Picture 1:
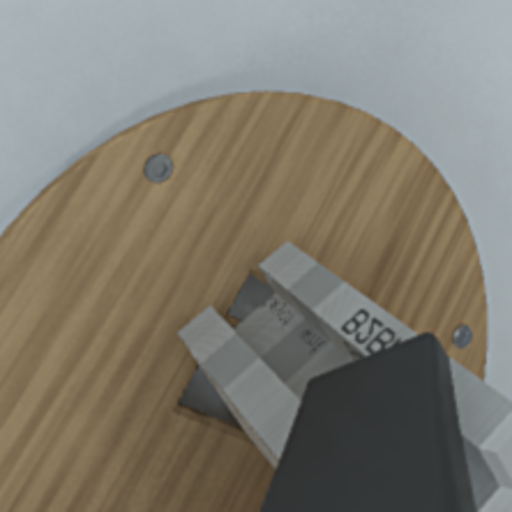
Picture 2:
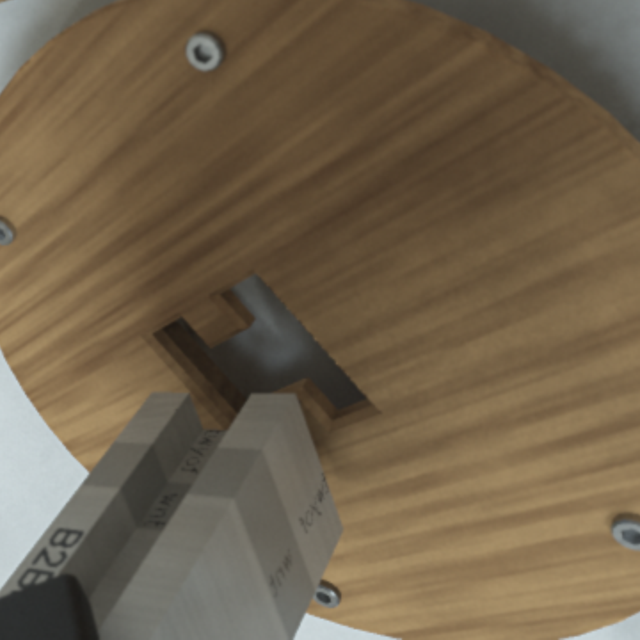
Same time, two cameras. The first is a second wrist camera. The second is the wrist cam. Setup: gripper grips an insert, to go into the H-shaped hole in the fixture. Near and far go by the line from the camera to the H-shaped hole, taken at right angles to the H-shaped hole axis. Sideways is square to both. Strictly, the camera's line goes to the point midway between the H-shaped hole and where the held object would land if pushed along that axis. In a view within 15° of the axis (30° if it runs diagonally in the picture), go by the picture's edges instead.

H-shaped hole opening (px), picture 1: (268, 364)
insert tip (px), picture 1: (263, 331)
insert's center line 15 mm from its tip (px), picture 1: (301, 368)
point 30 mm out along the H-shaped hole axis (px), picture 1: (352, 434)
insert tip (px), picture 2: (248, 453)
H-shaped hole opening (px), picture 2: (252, 371)
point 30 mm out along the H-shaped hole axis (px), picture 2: (151, 523)
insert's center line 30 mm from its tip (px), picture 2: (151, 613)
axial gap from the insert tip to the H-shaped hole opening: 6 mm
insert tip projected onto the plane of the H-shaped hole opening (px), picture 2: (266, 424)
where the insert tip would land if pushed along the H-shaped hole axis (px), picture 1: (248, 319)

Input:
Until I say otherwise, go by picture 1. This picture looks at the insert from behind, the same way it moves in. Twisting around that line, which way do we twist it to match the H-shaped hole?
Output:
Counterclockwise.

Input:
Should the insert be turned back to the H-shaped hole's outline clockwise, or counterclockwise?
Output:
counterclockwise

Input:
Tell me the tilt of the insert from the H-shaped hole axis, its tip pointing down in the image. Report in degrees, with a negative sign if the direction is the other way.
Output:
-3.3

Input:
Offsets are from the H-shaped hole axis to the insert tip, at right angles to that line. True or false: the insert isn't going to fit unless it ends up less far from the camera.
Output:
False

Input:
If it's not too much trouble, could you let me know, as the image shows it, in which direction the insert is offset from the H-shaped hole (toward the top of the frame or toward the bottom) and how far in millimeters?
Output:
Toward the top of the frame, 3 mm
